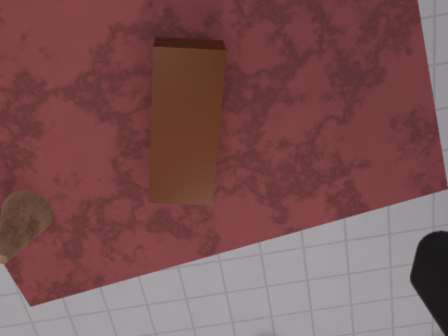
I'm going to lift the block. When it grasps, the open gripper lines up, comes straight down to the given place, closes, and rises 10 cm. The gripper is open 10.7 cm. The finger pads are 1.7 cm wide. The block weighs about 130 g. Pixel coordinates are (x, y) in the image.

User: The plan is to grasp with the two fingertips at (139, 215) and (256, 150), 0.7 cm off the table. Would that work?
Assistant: No.
